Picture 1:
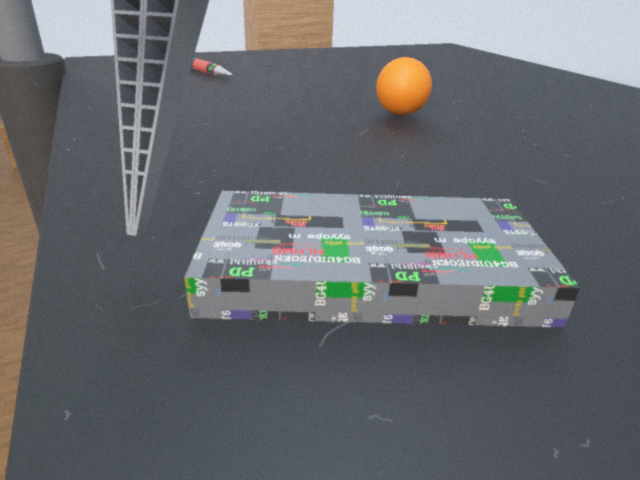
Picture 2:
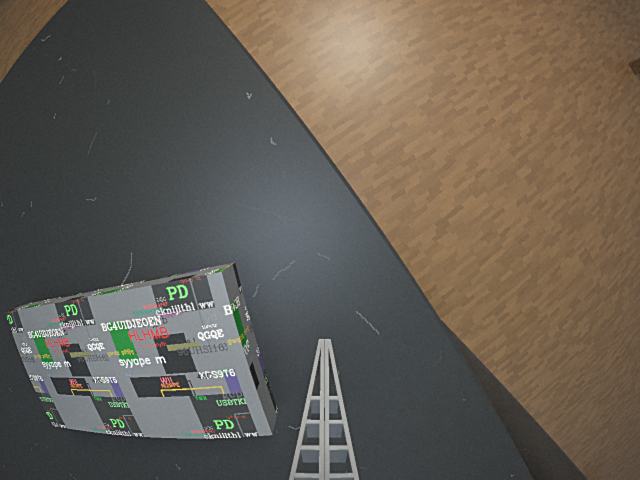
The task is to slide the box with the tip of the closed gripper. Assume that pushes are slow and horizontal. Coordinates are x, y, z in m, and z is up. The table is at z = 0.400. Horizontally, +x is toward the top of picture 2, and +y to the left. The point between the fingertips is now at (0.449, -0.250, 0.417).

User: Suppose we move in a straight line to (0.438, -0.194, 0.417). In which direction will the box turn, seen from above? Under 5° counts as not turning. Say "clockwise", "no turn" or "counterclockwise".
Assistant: no turn

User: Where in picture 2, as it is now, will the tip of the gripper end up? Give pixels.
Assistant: (206, 359)

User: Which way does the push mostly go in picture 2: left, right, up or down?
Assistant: left

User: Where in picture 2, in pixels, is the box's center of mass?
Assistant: (118, 365)

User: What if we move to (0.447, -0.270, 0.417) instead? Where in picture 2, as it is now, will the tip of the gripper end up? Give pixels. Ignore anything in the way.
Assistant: (369, 347)

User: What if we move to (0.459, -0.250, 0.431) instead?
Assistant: (324, 335)

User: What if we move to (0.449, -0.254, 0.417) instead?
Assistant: (335, 344)
